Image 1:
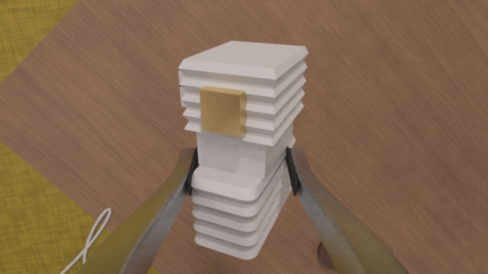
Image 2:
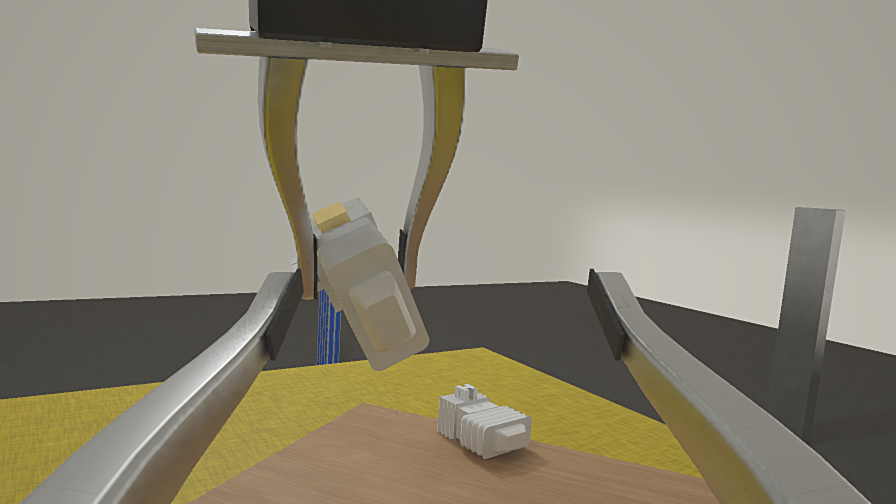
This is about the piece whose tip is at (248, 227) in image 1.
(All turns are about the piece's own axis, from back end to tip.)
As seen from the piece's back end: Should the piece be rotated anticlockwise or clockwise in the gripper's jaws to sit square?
anticlockwise

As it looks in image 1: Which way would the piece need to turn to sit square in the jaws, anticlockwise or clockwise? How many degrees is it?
anticlockwise, 24°

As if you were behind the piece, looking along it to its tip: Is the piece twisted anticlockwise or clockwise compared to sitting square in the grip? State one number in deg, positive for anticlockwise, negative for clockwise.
-24
